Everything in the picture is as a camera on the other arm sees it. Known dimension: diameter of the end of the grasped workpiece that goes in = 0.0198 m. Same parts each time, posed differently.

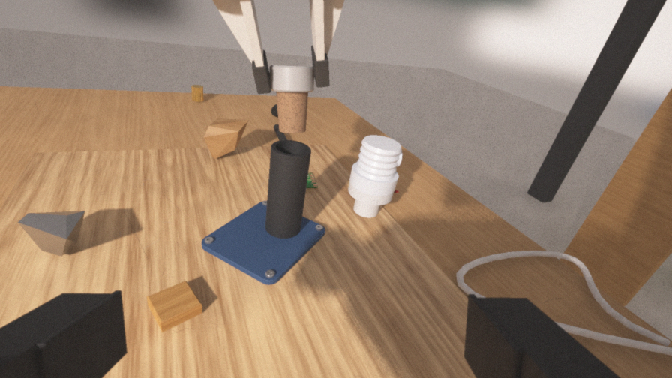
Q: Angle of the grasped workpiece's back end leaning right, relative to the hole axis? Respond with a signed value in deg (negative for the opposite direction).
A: -6
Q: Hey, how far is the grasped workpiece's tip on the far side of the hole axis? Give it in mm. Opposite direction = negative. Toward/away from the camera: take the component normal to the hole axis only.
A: 4.5
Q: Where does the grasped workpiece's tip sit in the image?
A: [292, 130]
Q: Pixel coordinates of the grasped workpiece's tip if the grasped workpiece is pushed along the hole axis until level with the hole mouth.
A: [291, 145]
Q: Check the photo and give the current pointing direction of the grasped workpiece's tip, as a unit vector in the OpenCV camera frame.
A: [-0.04, 0.94, 0.34]

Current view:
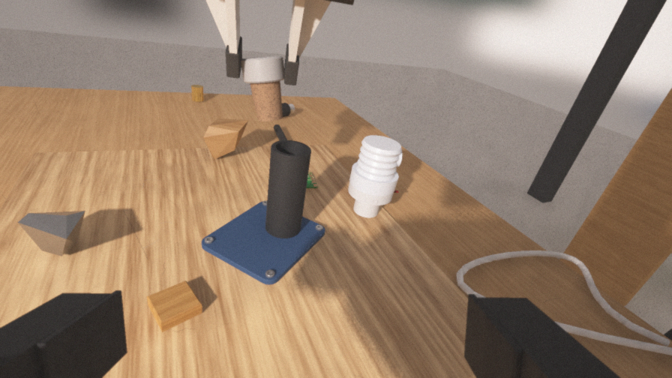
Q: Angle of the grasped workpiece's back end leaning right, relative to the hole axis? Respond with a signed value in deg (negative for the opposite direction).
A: -12
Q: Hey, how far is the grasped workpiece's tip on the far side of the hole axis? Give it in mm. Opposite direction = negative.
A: 24.9
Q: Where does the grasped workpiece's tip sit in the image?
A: [270, 118]
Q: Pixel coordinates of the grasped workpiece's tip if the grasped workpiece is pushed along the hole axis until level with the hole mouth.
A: [269, 131]
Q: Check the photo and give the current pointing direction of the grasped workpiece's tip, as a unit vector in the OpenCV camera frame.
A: [0.06, 0.91, 0.40]

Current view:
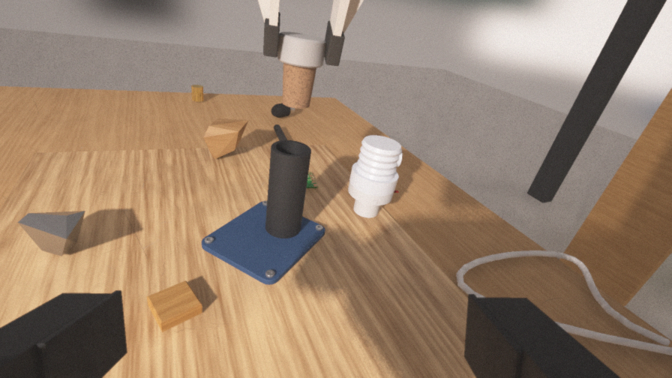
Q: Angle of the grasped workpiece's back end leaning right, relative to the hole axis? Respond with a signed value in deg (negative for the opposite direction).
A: 0
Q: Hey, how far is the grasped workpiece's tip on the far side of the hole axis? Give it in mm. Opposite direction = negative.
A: 6.5
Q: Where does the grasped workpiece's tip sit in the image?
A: [296, 104]
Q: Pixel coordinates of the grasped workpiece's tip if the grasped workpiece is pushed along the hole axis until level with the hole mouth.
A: [291, 144]
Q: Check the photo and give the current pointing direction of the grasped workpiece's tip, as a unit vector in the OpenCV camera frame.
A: [-0.16, 0.85, 0.49]

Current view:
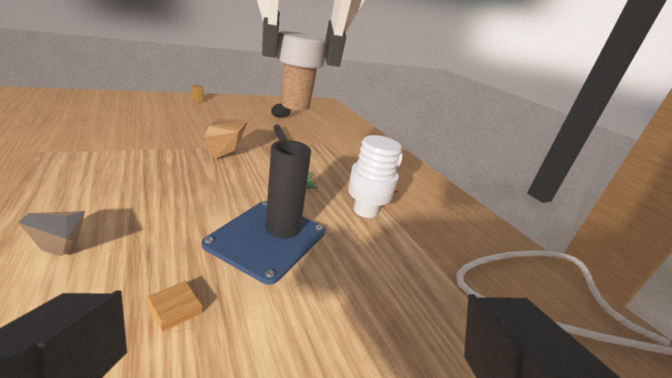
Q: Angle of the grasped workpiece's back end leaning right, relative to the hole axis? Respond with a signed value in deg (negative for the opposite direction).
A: 0
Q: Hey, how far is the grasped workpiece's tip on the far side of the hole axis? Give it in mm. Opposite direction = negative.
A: 0.0
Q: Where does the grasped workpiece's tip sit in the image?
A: [295, 105]
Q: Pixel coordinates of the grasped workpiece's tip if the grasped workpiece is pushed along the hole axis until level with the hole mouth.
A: [291, 147]
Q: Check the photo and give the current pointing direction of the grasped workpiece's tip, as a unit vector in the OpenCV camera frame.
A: [-0.16, 0.85, 0.49]

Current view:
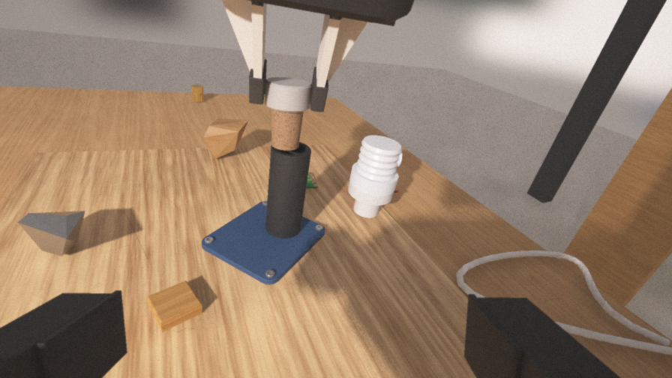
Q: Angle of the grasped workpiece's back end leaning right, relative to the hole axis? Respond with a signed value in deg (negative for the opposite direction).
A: -2
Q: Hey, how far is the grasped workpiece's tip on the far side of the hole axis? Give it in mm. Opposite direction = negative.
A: -3.3
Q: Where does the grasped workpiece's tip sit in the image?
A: [285, 145]
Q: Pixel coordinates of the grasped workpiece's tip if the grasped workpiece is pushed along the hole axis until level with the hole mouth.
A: [284, 149]
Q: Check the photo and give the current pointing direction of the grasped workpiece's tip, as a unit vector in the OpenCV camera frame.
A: [-0.12, 0.88, 0.46]

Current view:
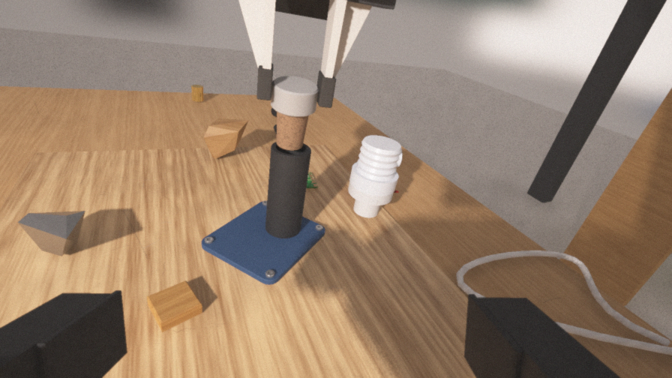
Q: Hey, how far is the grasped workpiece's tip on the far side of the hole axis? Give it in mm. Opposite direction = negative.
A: 1.1
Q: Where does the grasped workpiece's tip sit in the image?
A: [289, 143]
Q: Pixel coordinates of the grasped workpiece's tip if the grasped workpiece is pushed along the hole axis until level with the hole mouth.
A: [289, 147]
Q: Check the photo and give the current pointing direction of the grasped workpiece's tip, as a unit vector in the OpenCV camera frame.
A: [-0.17, 0.78, 0.60]

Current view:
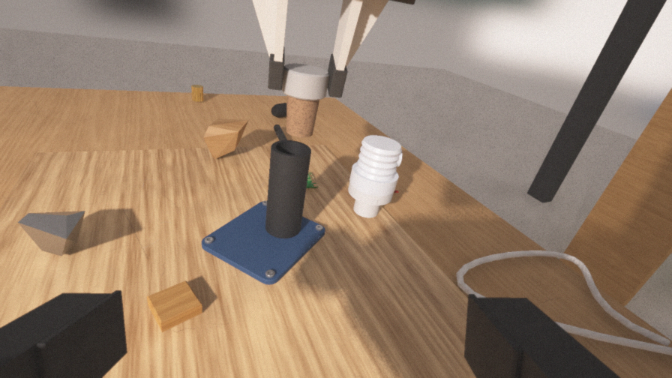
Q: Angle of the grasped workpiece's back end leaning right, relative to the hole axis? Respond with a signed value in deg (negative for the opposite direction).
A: 0
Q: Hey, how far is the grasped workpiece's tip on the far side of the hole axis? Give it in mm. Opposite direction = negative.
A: 2.4
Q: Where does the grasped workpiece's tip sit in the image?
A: [299, 132]
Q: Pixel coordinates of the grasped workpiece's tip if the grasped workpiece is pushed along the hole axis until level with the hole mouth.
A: [297, 147]
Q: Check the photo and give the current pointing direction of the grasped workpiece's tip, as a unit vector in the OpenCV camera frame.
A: [-0.16, 0.85, 0.51]

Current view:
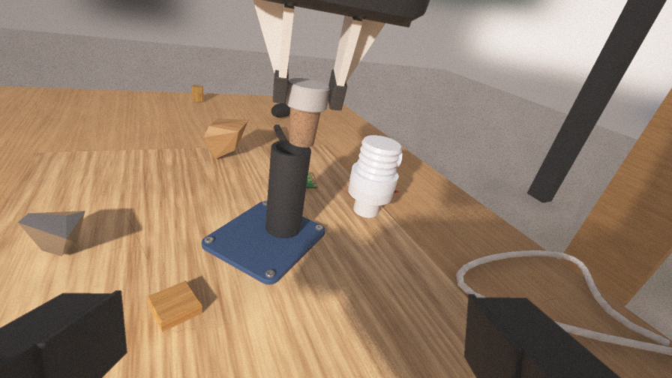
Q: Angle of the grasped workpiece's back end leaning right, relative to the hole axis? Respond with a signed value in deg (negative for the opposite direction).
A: 0
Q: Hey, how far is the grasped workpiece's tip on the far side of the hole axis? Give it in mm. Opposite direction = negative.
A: 10.6
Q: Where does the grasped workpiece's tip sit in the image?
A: [301, 142]
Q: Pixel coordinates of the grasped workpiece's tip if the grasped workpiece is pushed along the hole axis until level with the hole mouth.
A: [301, 142]
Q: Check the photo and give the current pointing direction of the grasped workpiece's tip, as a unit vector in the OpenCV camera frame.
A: [-0.17, 0.86, 0.49]
